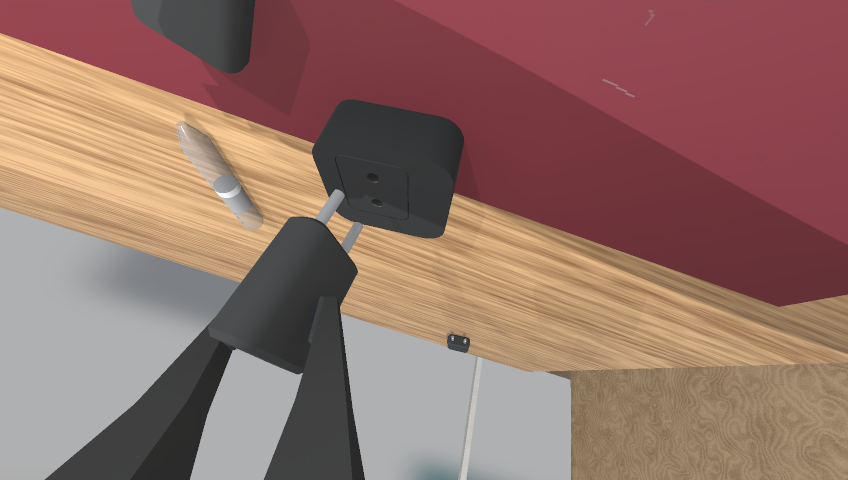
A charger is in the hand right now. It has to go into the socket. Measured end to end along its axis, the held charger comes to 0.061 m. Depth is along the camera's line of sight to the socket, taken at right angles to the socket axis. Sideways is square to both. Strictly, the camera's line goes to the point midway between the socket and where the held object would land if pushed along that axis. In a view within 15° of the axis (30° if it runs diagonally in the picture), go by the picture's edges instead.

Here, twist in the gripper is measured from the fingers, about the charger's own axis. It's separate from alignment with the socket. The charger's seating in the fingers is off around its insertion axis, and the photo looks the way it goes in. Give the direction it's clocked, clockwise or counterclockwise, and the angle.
counterclockwise, 13.2°
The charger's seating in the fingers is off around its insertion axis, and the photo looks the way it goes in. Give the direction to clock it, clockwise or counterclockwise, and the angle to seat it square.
clockwise, 13.2°
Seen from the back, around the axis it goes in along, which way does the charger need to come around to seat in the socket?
Clockwise
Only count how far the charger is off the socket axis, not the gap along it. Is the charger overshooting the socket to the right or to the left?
left
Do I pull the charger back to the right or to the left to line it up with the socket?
right
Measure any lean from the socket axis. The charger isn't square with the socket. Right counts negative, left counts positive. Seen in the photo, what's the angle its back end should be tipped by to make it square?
-6.9°
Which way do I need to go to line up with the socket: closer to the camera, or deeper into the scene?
Deeper into the scene.
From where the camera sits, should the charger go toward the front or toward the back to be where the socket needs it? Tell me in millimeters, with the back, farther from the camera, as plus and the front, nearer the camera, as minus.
+10 mm
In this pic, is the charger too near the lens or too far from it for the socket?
Too near
